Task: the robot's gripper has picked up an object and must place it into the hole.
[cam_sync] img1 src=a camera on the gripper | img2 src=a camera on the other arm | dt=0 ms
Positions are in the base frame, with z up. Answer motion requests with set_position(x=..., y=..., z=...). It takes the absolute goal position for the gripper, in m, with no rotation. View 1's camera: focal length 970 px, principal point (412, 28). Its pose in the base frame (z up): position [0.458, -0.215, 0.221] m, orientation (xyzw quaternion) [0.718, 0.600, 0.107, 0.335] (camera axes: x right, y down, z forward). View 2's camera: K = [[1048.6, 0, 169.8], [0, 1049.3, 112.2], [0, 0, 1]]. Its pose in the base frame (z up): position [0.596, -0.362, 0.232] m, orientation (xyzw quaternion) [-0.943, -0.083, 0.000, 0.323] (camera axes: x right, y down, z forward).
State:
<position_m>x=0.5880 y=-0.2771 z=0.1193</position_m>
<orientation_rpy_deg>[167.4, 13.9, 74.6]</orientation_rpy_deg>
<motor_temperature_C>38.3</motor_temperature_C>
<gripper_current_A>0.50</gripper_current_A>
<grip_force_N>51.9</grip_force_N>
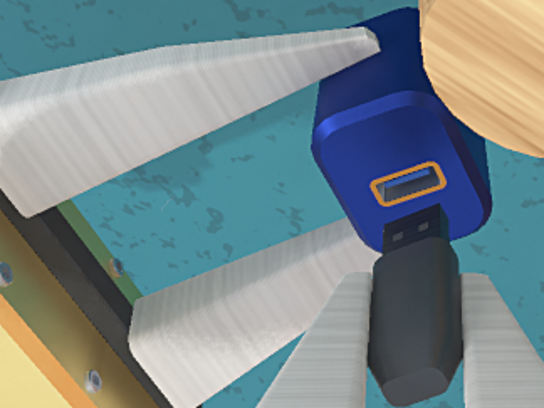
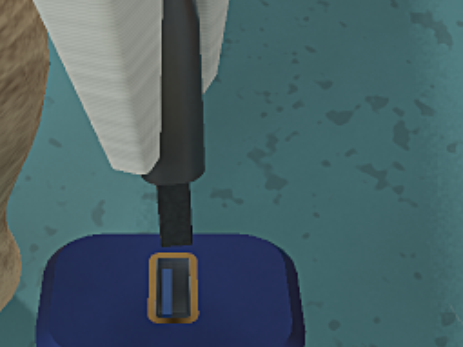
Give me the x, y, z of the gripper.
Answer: x=0.5880 y=-0.2771 z=0.1193
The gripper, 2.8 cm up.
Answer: set_position(x=0.5880, y=-0.2771, z=0.1473)
